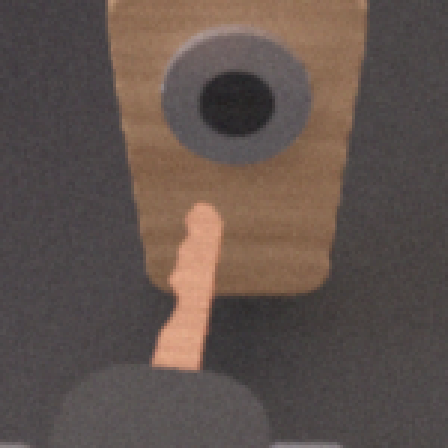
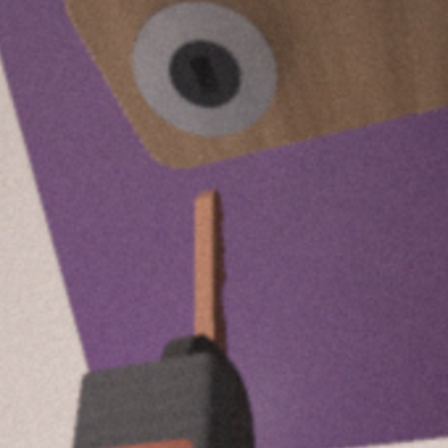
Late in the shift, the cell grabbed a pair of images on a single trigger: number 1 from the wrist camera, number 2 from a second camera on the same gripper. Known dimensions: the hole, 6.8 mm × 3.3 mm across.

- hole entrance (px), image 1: (236, 105)
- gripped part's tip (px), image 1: (204, 210)
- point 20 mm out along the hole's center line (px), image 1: (236, 202)
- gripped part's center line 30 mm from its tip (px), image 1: (173, 385)
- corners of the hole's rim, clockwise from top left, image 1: (214, 96), (258, 96), (257, 114), (215, 114)
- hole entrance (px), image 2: (205, 75)
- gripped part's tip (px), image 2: (210, 194)
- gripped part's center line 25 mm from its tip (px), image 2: (212, 333)
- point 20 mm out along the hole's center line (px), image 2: (199, 164)
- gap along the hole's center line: 21.5 mm
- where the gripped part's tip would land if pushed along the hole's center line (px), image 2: (216, 99)
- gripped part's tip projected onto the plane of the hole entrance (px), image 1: (206, 105)

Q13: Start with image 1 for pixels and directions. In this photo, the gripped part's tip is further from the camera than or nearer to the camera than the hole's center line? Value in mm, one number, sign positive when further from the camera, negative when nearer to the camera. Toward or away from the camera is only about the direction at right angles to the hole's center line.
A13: 0.2

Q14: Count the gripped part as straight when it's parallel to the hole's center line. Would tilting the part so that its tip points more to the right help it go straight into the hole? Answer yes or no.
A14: no

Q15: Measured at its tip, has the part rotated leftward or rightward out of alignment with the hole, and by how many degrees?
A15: Rightward, 7°
